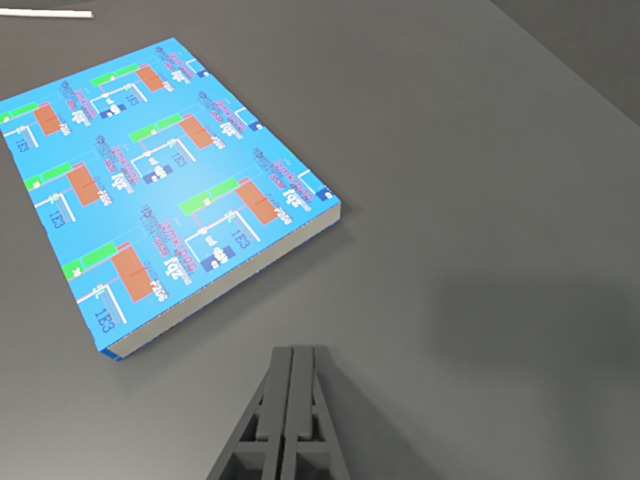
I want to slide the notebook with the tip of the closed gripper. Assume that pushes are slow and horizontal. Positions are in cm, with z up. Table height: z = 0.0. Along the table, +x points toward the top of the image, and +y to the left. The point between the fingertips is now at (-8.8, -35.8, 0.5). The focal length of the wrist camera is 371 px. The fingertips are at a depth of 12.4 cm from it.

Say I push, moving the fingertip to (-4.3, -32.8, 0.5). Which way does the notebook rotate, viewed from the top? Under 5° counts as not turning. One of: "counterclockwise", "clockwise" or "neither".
neither

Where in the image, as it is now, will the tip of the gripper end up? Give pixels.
(224, 243)

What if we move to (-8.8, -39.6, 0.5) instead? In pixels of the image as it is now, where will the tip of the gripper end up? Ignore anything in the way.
(408, 357)

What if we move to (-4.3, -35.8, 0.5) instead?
(298, 243)
